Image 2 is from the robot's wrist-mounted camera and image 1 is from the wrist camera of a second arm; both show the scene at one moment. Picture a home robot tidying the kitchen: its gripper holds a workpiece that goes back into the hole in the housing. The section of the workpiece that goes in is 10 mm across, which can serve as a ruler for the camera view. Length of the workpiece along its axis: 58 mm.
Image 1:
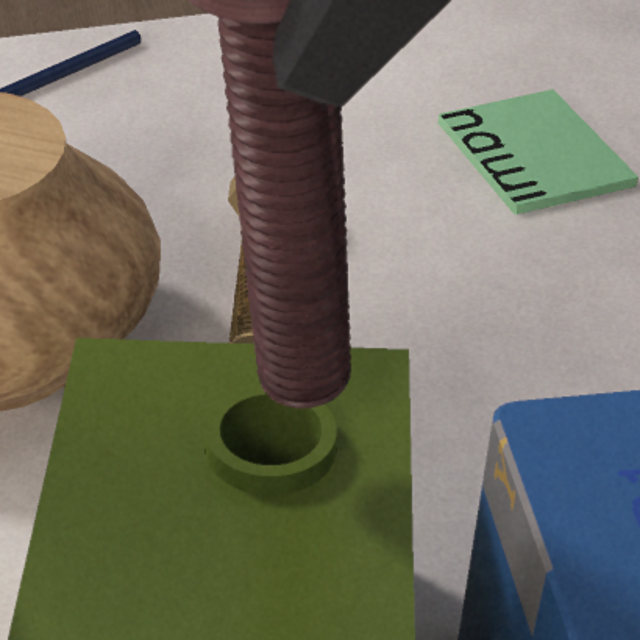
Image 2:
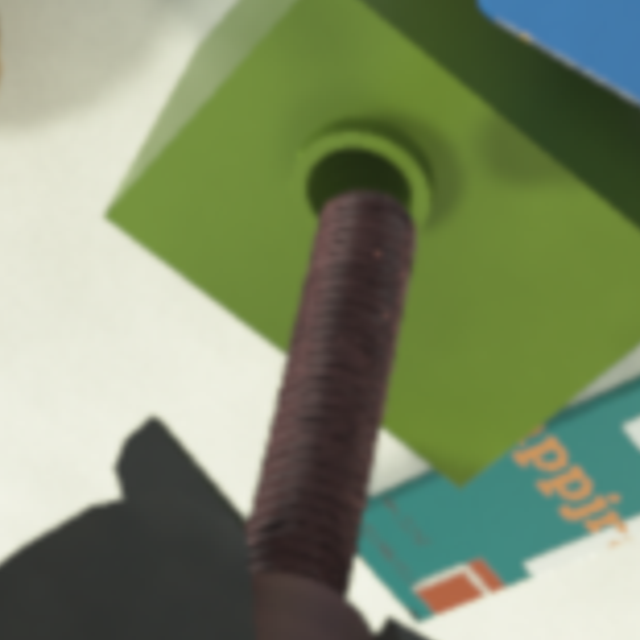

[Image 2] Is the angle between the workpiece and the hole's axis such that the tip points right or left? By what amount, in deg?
left, 6°
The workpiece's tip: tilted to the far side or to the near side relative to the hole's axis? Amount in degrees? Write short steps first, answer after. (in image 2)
If it were straight, the workpiece would be seen about 36° from end-on
It's seen about 42° from end-on
Its rear end leans 42 - 36 = 6° to the far side, so its tip points to the near side
Answer: near side, 6°
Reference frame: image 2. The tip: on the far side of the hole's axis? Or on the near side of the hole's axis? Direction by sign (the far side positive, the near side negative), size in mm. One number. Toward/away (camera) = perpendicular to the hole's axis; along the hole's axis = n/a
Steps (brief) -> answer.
Image 2: tip at [368, 227], hole at [359, 194]
Image 1: tip at [304, 374], hole at [270, 429]
Let g be the gap along the axis, d the offset away from image 2's camera, and s the offset to the right in image 2
s ≈ 2.0 mm
In image 2 it looks 2.6 mm out along the axis: 0.57 g + 0.82 d - 0.01 s = 2.6
In image 1 it looks 5.7 mm out along the axis: 0.72 g - 0.22 d - 0.66 s = 5.7
Solving: g = 8.8 mm, d = -3.0 mm
Answer: -3.0
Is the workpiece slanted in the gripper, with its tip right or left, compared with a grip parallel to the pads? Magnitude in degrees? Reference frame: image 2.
left, 7°
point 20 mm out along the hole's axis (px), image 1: [271, 286]
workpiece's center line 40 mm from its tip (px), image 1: [280, 63]
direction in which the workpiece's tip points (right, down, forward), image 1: [0.12, 0.61, 0.78]
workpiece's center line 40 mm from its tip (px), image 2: [301, 541]
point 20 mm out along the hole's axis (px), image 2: [315, 308]
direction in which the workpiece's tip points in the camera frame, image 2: [0.16, -0.72, 0.68]
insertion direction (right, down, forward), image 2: [0.23, -0.61, 0.76]
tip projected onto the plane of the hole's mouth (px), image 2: [387, 178]
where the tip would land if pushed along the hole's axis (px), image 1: [302, 435]
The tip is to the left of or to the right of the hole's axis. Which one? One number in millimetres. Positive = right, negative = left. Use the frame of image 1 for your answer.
3.6
